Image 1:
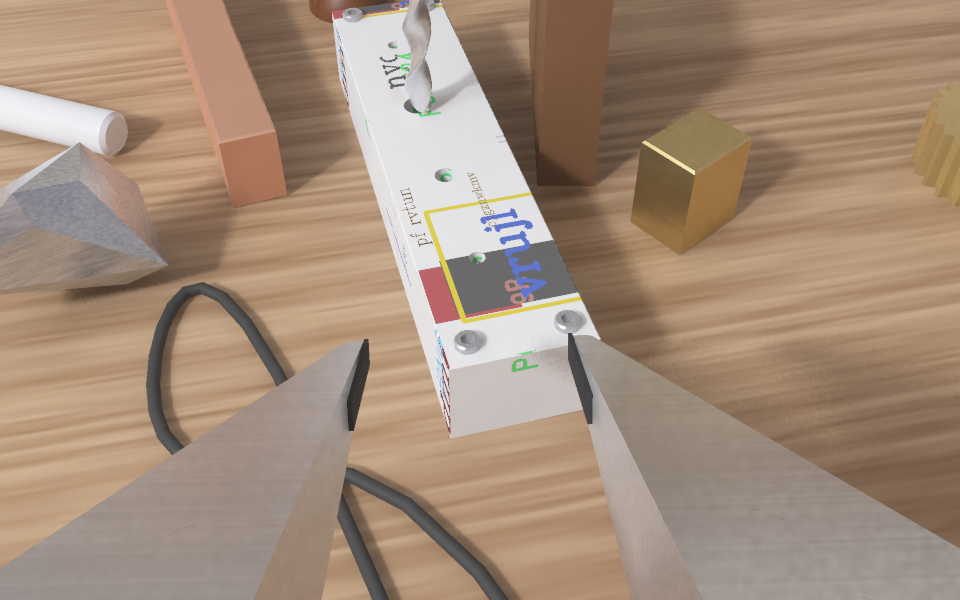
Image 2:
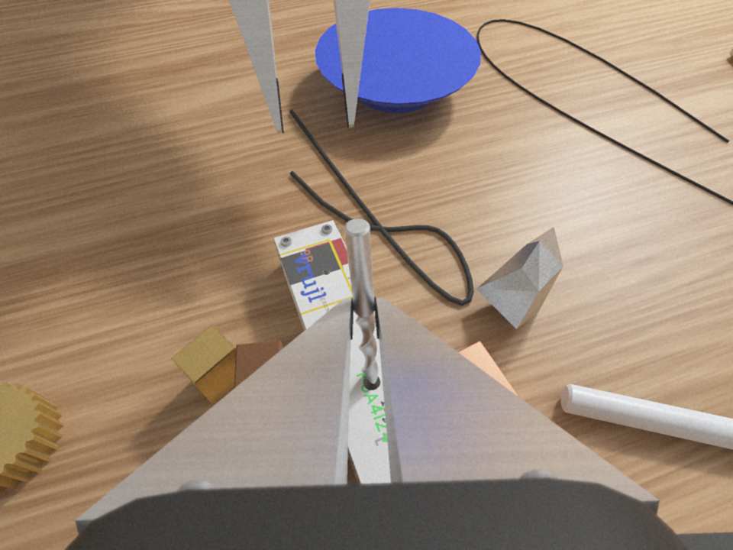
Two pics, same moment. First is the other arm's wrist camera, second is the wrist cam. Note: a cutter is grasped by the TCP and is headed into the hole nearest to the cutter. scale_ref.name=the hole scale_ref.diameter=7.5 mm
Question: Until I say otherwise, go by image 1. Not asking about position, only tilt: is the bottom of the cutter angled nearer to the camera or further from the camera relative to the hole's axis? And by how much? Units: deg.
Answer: Further, 6°
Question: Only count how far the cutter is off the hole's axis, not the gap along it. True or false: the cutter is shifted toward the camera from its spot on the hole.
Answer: True
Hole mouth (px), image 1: (417, 105)
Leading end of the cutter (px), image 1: (418, 104)
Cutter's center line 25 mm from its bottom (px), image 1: (416, 26)
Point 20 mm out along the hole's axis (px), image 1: (414, 39)
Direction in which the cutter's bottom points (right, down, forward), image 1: [-0.03, 0.61, 0.79]
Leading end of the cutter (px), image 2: (370, 376)
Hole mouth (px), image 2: (371, 382)
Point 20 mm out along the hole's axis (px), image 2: (371, 363)
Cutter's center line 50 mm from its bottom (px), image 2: (364, 308)
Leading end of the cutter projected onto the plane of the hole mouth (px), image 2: (370, 378)
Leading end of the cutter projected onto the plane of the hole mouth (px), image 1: (418, 109)
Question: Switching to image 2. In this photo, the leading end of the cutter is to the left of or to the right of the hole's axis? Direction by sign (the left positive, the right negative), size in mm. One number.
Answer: +1
